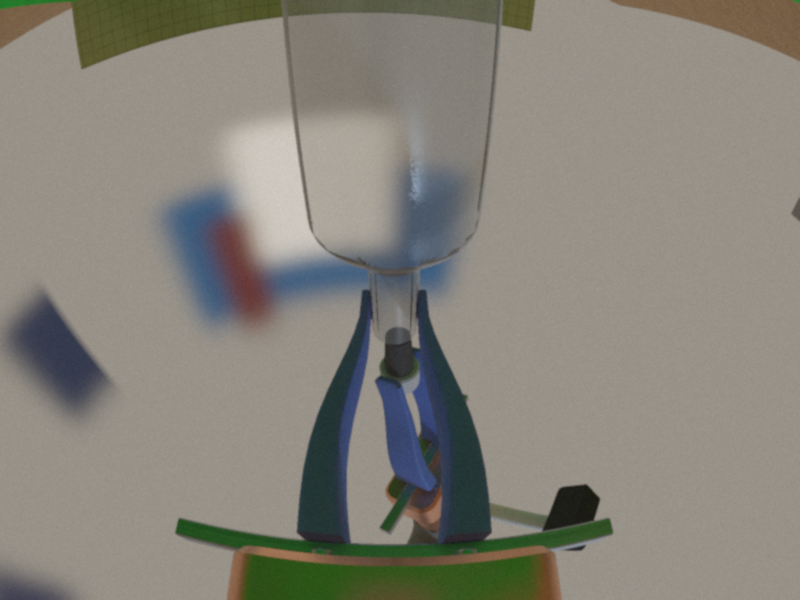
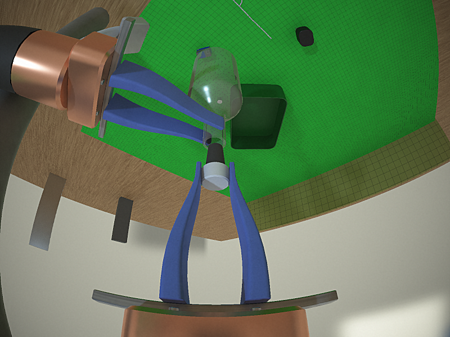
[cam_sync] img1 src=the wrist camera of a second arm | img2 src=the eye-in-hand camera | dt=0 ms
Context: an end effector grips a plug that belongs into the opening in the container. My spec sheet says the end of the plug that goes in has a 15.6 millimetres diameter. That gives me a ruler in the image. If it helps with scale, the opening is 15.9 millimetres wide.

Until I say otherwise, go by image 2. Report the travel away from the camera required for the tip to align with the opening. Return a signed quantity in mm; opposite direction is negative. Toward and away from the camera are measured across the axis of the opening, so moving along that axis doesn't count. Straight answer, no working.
1
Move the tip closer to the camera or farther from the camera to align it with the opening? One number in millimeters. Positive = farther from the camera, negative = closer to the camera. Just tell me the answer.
1
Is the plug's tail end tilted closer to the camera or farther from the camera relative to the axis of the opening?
Closer
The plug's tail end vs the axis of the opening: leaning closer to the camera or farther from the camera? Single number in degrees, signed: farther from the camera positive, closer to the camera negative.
-2
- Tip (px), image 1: [398, 336]
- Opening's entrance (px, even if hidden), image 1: [394, 327]
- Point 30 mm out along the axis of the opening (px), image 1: [394, 365]
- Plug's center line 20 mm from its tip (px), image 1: [399, 361]
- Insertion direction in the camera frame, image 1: [-0.01, -0.72, -0.70]
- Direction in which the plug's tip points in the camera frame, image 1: [-0.04, -0.73, -0.68]
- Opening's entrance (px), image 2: [214, 143]
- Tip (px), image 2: [215, 148]
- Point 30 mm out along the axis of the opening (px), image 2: [214, 171]
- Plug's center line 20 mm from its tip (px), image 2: [215, 166]
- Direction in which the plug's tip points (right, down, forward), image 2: [-0.01, -0.81, 0.58]
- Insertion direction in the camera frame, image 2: [-0.02, -0.83, 0.55]
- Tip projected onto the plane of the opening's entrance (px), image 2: [215, 142]
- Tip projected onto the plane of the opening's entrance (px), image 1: [398, 327]
